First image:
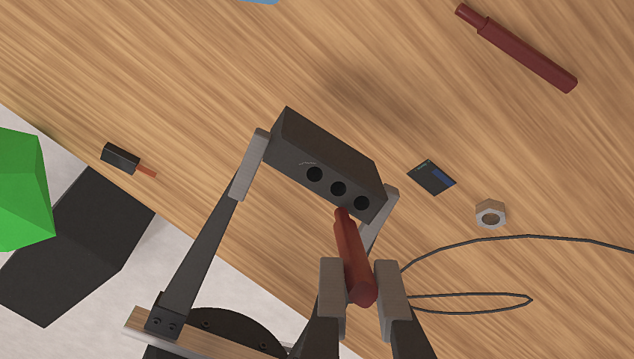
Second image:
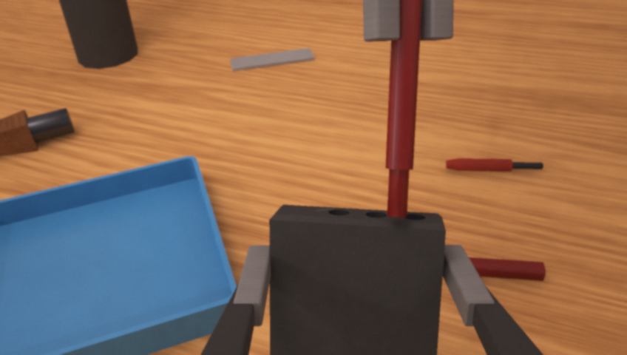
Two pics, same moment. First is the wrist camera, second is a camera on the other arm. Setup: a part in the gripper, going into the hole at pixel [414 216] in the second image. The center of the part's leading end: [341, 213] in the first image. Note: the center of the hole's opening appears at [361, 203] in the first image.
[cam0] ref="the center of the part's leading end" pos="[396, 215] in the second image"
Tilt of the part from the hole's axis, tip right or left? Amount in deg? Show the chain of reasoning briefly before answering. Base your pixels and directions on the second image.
Tip at [396, 215]
50 mm back along its center line: [405, 34]
If it were straight, that would be at [406, 33]
The difference has a component of 0.5 px left
At about 3.79 px/mm, that's 0.5 / 3.79 = 0.1 mm
Its tail end leans asin(0.1 / 50) = 0° that way
Answer: 0 degrees
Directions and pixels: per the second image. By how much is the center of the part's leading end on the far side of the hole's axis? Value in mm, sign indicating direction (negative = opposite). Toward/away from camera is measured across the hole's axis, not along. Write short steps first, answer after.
The second image: tip at [396, 215], hole at [414, 216]
The first image: tip at [341, 213], hole at [361, 203]
Let g be the gap along the axis, d the offset away from the second image's camera, and s the offset to the right in the second image
s ≈ -5.0 mm
In the second image it looks 0.1 mm out along the axis: 0.96 g + 0.28 d = 0.1
In the first image it looks -9.0 mm across the axis (right is positive): 0.76 d + 0.65 s = -9.0
Solving: g = 2.3 mm, d = -7.6 mm
Answer: -7.6
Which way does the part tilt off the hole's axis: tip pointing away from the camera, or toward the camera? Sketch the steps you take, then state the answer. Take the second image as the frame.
If it were straight, the part would be seen about 74° from end-on
It's seen about 78° from end-on
Its tail end leans 78 - 74 = 4° away from the camera, so its tip points toward the camera
Answer: Toward
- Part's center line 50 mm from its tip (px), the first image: [356, 269]
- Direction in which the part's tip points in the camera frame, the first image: [-0.05, -0.29, 0.96]
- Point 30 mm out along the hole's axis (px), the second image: [420, 115]
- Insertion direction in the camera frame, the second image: [-0.01, 0.98, 0.21]
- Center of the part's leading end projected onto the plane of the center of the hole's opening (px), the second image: [396, 223]
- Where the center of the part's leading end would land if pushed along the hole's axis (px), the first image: [340, 210]
